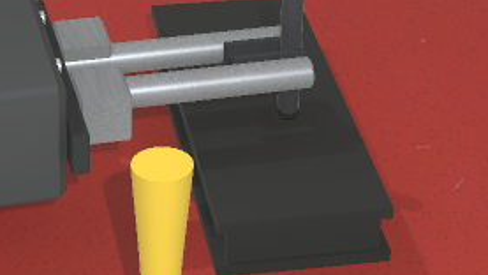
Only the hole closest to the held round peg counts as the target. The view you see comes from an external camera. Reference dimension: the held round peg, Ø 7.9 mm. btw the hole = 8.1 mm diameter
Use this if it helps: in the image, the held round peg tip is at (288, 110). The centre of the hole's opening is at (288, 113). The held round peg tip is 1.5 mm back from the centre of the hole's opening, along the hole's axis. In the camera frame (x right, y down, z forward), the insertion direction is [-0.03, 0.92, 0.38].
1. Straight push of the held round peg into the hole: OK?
Yes. It's lined up and straight, so push it straight in.
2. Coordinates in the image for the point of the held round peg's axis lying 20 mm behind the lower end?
(290, 62)
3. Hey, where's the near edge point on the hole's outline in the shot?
(287, 119)
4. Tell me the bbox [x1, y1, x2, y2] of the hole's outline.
[277, 107, 299, 119]
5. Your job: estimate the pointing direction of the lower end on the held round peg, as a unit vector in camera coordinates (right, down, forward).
[-0.03, 0.92, 0.39]
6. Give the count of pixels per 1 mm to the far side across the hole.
1.5
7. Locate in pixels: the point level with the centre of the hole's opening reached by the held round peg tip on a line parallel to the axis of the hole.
(287, 113)
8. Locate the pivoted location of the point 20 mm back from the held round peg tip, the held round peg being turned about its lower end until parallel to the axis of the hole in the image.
(290, 62)
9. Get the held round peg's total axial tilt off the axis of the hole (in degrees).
0°
